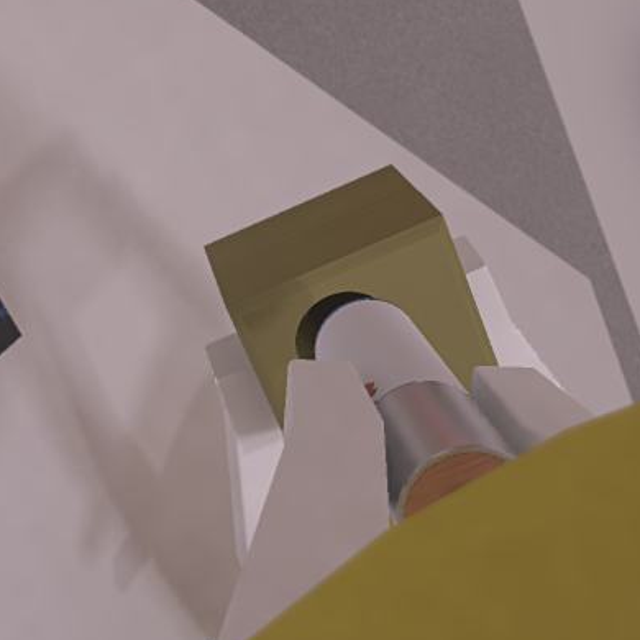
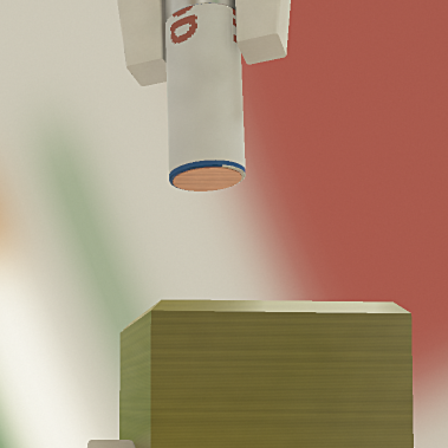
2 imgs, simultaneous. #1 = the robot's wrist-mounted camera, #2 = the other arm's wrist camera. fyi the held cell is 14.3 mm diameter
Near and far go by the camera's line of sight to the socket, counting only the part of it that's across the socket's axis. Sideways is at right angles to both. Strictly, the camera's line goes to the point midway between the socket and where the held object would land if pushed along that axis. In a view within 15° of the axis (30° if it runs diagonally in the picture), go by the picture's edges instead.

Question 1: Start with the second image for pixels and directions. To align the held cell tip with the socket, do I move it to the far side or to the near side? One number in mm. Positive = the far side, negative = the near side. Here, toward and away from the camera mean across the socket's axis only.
-11.4

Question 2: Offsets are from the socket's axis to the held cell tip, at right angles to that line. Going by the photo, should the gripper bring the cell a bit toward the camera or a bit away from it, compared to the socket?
A bit toward the camera, 11.4 mm.

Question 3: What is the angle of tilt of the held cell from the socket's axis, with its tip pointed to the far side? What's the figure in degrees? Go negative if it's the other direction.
-5

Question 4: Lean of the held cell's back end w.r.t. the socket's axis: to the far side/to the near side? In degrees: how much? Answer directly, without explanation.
5 degrees to the far side

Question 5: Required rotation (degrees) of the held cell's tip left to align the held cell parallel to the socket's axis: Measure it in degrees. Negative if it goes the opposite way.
2

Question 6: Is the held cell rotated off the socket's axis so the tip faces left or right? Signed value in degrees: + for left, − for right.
-2
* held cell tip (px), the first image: (365, 345)
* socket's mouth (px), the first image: (345, 338)
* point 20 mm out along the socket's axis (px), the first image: (376, 391)
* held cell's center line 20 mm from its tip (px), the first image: (398, 399)
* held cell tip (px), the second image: (207, 180)
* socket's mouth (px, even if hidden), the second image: (218, 317)
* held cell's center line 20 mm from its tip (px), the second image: (204, 81)
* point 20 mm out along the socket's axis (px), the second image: (218, 204)
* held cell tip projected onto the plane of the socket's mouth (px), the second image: (207, 323)
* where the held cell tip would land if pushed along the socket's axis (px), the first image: (323, 277)
